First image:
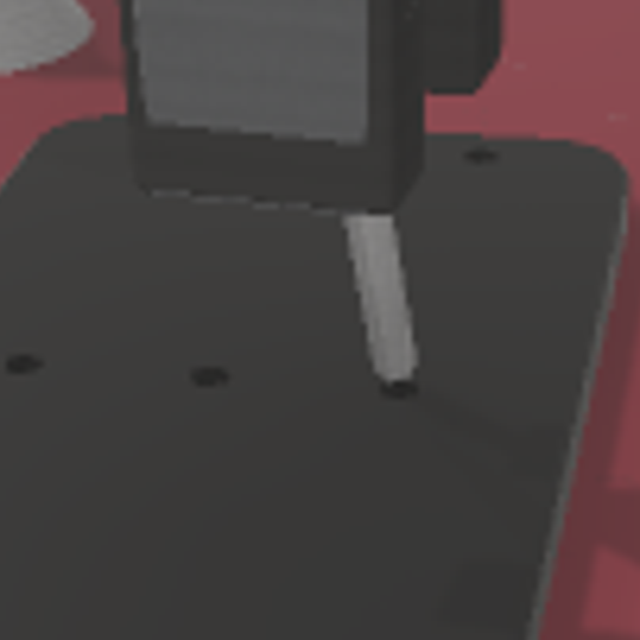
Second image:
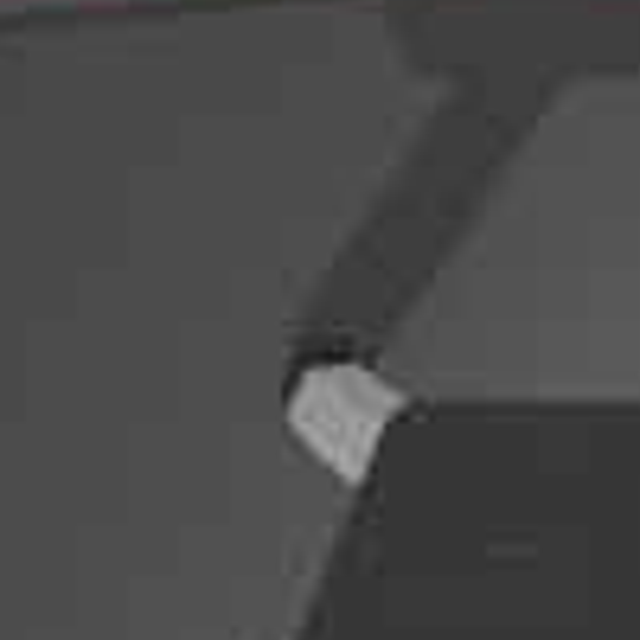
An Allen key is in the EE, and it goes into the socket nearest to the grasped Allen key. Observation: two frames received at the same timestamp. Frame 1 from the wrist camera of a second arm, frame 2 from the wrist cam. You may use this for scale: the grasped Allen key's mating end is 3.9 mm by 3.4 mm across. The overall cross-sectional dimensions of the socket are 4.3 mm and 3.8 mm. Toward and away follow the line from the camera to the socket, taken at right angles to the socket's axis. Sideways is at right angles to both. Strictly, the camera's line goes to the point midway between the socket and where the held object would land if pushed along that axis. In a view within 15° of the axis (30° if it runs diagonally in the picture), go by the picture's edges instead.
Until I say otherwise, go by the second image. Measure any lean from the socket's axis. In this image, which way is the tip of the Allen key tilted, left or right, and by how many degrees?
Left, 25 degrees
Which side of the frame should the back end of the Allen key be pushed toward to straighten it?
Left
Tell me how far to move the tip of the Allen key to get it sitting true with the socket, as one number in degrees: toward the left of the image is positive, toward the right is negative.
-25°
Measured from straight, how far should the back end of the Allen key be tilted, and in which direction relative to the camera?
15°, away from the camera
